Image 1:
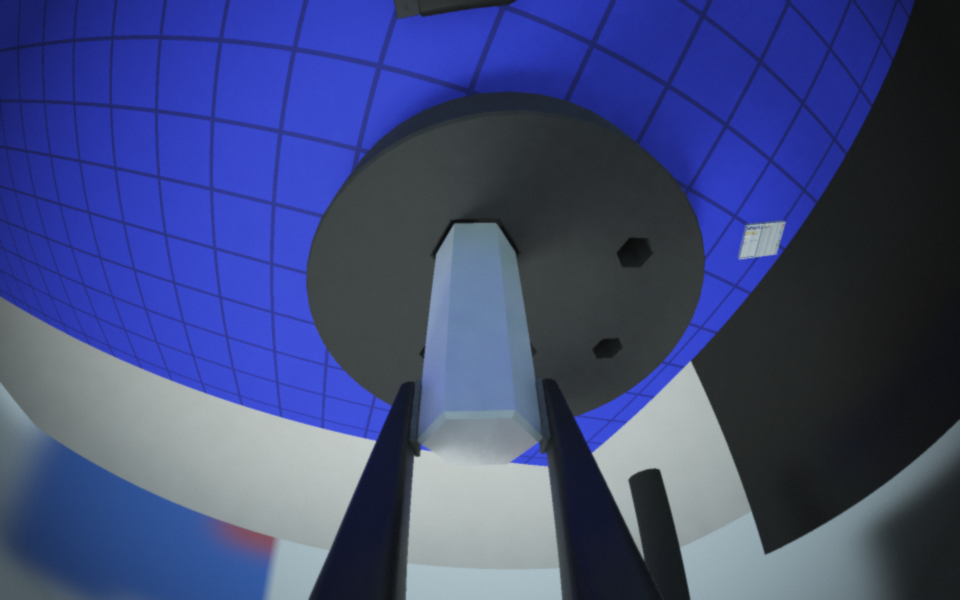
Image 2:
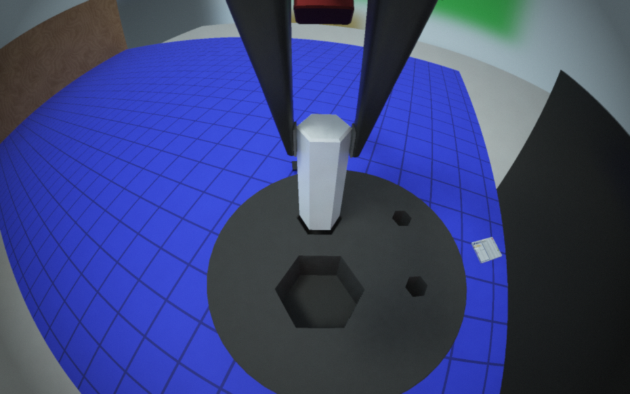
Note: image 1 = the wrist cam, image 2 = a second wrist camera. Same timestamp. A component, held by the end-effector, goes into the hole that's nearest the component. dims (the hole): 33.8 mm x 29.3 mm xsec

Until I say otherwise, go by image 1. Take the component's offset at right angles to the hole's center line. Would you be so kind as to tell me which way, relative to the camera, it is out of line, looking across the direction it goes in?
Toward the camera
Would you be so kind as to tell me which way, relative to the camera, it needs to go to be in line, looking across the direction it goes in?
Away from the camera
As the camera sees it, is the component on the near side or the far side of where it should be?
the near side
